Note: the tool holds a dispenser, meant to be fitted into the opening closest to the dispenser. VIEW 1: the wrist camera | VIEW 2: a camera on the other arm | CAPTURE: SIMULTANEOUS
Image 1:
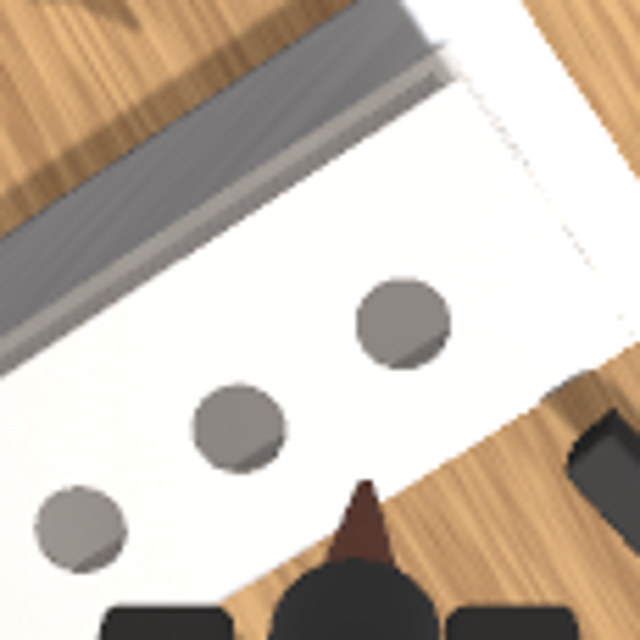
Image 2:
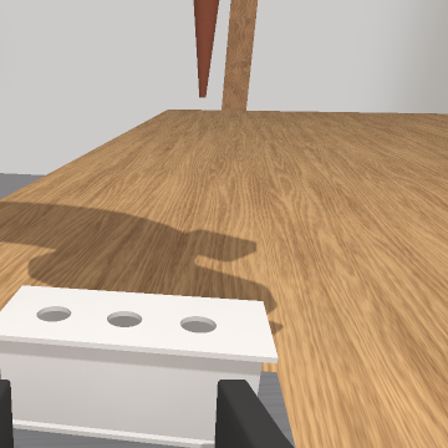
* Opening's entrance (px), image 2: (198, 324)
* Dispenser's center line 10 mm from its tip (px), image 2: (204, 53)
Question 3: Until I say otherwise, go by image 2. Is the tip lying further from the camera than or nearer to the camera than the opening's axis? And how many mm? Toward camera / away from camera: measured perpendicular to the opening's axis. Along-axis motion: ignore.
Further, 3.8 mm
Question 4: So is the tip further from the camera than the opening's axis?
Yes
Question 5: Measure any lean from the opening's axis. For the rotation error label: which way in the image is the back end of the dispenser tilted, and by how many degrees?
Left, 2°
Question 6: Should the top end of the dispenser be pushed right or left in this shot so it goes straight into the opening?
Right.
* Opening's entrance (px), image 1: (403, 324)
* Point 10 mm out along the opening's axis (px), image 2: (200, 294)
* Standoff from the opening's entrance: 62.9 mm
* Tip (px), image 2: (202, 97)
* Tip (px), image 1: (365, 488)
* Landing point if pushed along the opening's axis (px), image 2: (187, 317)
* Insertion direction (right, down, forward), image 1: [0.00, -0.21, 0.98]
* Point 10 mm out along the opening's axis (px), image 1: (405, 346)
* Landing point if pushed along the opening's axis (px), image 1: (358, 312)
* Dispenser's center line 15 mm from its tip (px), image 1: (361, 550)
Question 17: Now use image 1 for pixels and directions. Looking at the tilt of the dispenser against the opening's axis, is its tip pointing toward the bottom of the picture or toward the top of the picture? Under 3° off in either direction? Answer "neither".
neither
